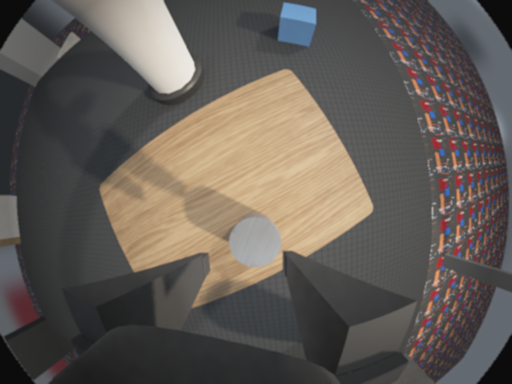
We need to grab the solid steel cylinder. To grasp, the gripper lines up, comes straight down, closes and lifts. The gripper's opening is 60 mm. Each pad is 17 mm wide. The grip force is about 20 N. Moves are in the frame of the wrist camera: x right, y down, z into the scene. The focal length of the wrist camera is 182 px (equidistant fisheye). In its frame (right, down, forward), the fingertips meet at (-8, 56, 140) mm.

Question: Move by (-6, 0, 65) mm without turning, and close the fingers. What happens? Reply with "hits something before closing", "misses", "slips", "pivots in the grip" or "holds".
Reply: hits something before closing

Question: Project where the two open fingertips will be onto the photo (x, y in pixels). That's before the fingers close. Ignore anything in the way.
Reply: (218, 241) and (269, 240)

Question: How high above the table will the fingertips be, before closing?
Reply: 19 mm
